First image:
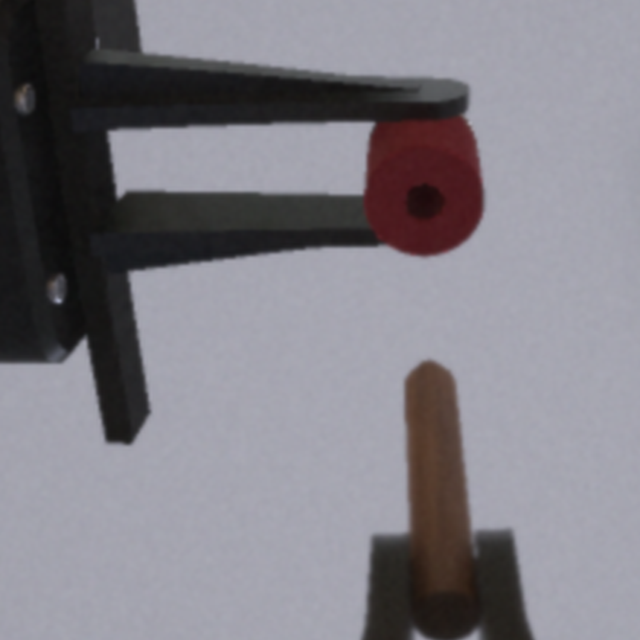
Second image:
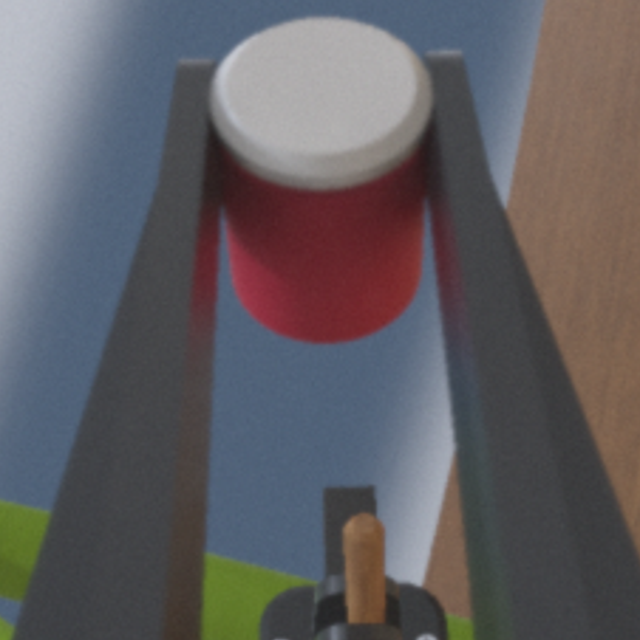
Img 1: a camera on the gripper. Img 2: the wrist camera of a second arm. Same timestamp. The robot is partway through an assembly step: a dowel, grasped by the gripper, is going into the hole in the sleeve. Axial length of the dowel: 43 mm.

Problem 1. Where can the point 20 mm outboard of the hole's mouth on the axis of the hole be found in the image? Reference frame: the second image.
(329, 372)
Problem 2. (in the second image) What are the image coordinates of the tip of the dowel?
(364, 523)
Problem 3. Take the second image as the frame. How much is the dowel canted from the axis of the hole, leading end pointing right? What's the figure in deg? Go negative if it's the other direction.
-0.9
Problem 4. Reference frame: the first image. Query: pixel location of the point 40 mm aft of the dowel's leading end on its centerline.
(445, 593)
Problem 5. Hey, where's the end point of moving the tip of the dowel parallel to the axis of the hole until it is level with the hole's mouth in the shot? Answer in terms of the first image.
(422, 178)
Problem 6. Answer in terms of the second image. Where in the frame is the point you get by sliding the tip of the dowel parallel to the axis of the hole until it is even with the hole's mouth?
(368, 266)
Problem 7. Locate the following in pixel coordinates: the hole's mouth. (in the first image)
(424, 202)
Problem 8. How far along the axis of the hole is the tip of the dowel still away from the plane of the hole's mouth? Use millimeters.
60.3 mm
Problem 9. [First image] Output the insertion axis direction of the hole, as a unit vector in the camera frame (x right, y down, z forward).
[-0.03, -0.51, 0.86]
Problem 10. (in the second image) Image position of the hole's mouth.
(326, 267)
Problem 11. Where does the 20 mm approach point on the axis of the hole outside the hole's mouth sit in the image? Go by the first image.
(426, 256)
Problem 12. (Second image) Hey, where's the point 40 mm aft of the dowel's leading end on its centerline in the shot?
(366, 618)
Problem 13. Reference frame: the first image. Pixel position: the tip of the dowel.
(429, 371)
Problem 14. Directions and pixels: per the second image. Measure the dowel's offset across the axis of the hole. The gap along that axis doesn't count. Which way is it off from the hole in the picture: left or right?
Right
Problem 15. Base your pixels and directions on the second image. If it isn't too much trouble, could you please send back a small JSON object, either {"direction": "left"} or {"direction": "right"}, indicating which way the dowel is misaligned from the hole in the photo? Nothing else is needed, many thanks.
{"direction": "right"}
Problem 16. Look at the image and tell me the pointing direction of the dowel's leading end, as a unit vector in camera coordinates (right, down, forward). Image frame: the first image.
[-0.04, -0.49, 0.87]
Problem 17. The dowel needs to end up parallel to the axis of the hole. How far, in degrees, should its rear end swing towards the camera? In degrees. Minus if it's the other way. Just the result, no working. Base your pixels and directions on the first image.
-0.9
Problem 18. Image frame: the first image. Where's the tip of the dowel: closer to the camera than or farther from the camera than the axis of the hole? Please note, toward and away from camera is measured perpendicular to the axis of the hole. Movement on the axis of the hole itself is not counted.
closer
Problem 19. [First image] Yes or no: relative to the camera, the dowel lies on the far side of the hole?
No
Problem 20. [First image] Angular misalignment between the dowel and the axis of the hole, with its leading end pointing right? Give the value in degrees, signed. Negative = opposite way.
-1.0
